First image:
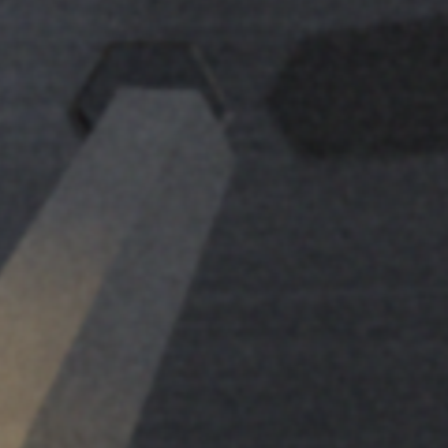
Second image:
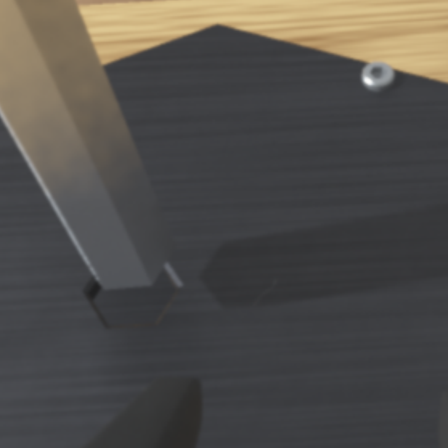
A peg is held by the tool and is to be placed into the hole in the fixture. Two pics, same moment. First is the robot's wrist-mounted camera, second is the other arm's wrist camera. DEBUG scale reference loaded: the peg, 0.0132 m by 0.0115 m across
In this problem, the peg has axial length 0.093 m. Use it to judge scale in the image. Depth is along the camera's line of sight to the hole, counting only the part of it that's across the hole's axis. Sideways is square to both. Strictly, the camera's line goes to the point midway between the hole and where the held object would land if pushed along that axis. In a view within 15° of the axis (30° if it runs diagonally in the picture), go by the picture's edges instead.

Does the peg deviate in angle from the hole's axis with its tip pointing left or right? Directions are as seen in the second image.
right
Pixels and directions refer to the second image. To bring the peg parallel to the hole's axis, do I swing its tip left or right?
left
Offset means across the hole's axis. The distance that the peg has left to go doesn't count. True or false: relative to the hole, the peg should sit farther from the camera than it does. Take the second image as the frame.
True
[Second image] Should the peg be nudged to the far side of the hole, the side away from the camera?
Yes
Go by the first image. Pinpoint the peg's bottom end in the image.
(158, 156)
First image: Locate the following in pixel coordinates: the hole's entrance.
(150, 114)
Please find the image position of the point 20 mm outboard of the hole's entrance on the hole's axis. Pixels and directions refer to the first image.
(131, 183)
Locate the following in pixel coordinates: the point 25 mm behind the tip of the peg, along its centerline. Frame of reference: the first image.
(106, 259)
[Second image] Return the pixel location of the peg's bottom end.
(130, 252)
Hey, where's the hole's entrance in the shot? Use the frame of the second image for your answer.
(132, 287)
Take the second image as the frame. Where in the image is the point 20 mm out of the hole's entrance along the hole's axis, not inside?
(106, 214)
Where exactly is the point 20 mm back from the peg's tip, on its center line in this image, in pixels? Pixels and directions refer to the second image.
(88, 168)
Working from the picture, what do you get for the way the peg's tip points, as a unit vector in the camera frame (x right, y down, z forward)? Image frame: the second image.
[0.08, 0.47, 0.88]
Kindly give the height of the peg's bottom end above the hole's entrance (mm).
11
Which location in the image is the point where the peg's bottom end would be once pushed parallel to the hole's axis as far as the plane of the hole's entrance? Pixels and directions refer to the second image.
(142, 290)
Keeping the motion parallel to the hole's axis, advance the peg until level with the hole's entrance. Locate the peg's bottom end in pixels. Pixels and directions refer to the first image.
(167, 120)
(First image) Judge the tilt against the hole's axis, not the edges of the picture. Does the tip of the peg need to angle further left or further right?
Further left
